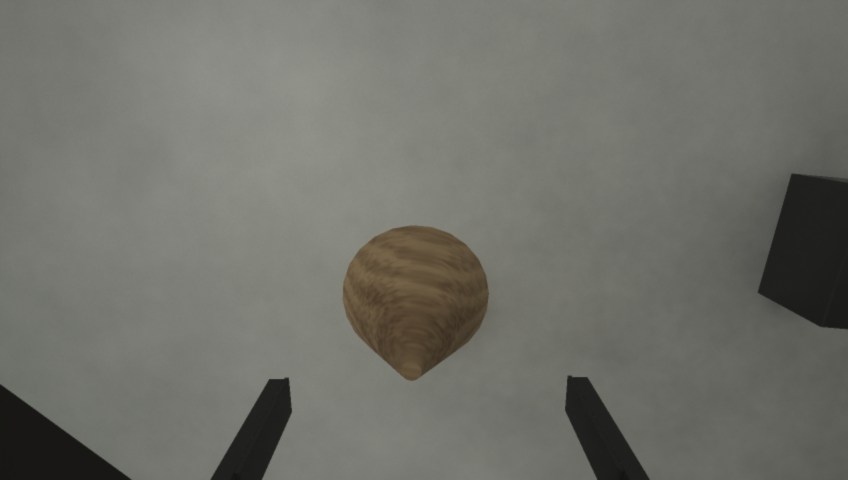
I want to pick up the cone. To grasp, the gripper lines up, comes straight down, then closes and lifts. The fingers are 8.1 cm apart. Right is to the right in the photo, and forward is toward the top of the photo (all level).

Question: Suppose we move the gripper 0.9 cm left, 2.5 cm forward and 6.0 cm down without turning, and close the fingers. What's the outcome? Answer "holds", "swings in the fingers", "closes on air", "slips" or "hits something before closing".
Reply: closes on air

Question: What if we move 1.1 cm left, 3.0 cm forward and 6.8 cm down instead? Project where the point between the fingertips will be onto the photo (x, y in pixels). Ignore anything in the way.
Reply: (399, 237)

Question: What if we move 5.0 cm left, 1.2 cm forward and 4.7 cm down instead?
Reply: (297, 297)

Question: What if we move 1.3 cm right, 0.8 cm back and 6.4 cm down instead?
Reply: (457, 327)

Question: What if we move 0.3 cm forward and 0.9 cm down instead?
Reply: (428, 370)

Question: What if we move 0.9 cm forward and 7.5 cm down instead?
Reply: (427, 280)

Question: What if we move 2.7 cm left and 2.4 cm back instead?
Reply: (340, 464)

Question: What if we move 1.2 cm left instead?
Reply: (388, 393)
